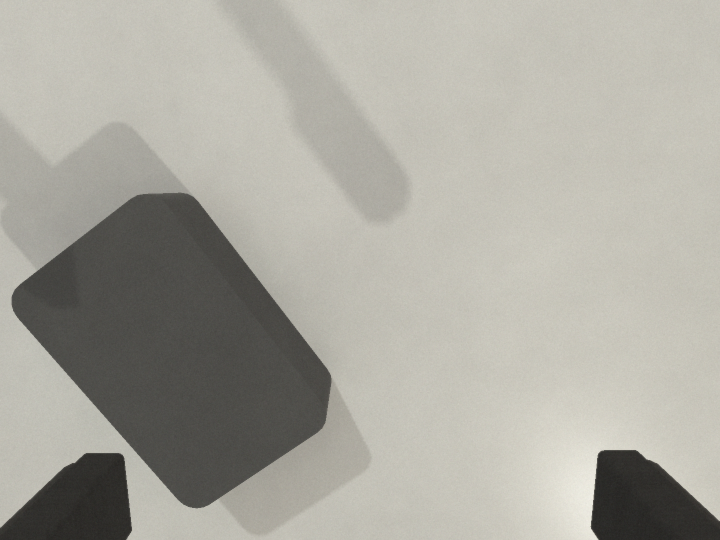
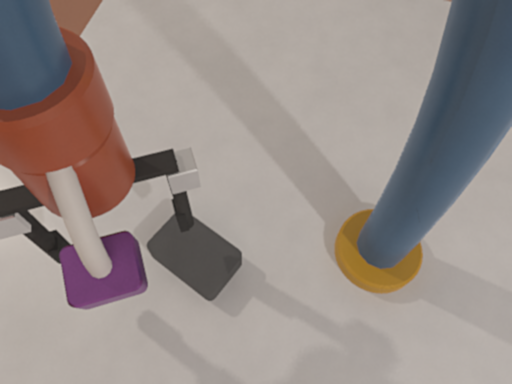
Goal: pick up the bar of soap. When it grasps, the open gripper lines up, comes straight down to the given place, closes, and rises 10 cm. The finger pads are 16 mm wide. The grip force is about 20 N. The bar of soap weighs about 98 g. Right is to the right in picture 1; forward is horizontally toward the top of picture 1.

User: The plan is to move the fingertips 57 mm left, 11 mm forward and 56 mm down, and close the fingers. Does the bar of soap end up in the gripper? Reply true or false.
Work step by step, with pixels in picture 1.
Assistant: Open fingertips: (35, 348) and (333, 347)
Their height above the table: 13 mm
Way in: clear.
The fingers overlap it by 13 mm from their tips.
Width at the pads: 65 mm
Once gripped, the pads press on it about 20° from head-on.
Weight: about 98 g
Center of mass: (188, 346), 1 mm horizontally from the middle of where it's gripped
The pads can hold that.
Answer: true

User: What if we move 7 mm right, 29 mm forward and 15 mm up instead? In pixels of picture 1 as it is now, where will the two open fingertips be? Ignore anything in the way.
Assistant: (109, 393) and (698, 390)

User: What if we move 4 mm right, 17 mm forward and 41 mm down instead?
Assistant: (208, 346) and (540, 344)
